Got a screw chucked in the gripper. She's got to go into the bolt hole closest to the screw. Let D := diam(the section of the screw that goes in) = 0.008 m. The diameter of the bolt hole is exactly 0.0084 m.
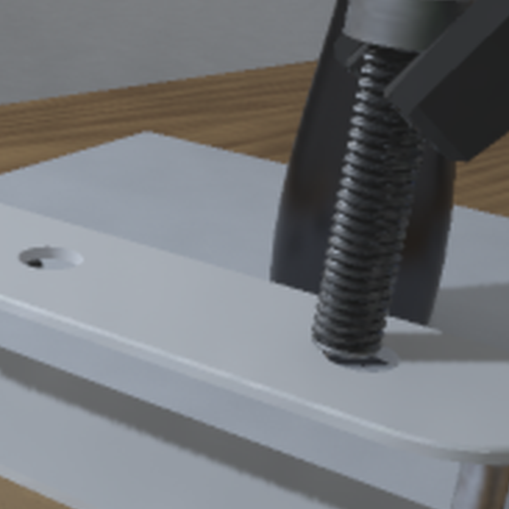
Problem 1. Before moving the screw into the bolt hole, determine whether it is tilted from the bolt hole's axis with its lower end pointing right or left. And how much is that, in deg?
2.0° left
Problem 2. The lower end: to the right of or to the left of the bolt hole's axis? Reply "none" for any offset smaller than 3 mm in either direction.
none
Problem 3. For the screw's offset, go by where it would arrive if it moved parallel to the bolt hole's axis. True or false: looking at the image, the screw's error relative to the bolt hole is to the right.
False
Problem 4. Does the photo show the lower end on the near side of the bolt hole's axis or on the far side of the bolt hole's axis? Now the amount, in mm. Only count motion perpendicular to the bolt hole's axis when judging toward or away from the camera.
1.7 mm to the far side
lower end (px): (345, 344)
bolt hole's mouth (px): (361, 355)
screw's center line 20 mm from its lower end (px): (381, 168)
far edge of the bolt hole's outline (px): (363, 340)
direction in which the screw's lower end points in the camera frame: [-0.08, 0.88, 0.47]
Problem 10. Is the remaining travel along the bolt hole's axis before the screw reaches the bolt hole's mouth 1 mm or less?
yes
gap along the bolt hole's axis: 0.3 mm
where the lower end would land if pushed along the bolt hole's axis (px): (344, 346)
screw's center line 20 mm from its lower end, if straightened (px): (374, 168)
